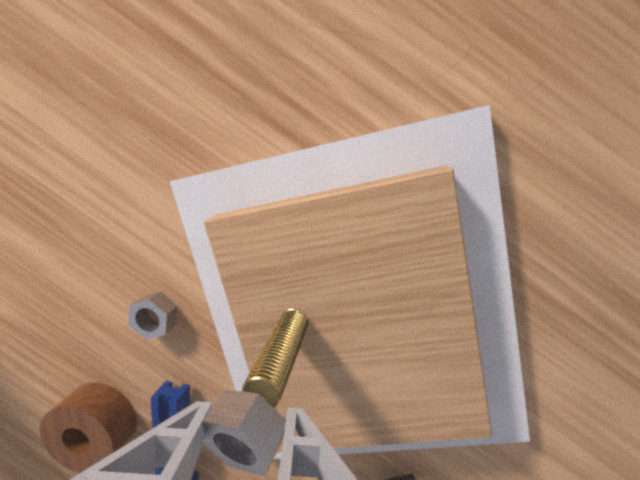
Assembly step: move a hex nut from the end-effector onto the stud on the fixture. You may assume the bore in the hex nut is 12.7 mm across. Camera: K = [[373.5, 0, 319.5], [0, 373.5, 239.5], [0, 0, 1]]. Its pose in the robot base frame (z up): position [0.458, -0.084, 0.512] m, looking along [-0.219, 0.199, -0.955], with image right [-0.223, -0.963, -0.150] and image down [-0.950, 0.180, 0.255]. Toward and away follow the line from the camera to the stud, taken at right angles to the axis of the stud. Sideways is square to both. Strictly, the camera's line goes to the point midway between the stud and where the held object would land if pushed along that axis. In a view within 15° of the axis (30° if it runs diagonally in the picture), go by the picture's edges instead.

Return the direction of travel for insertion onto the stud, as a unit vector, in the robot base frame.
[0.00, 0.00, -1.00]

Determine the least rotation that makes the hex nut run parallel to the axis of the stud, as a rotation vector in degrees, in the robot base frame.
[16, 13, 0]

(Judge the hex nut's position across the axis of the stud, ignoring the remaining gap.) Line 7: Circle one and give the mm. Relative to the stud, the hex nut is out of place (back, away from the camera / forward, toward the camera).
Back, away from the camera, 2 mm

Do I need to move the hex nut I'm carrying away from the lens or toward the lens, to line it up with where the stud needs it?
I need to move it toward the lens.

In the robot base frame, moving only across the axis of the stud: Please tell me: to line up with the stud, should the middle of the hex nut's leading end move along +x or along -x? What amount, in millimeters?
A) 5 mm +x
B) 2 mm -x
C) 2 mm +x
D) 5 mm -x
C

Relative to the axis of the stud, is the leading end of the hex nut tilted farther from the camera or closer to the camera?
closer

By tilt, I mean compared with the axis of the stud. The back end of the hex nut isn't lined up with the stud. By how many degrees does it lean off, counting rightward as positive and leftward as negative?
-5°

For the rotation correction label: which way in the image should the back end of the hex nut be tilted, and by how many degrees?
Right, 5°
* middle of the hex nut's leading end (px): (254, 414)
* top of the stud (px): (260, 395)
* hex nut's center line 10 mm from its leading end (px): (234, 448)
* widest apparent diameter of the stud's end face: 40 px
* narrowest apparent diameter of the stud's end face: 33 px
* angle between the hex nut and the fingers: 27°
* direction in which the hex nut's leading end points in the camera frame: [0.36, -0.50, 0.79]
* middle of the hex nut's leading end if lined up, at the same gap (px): (254, 408)
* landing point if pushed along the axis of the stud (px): (260, 401)
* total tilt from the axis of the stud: 21°
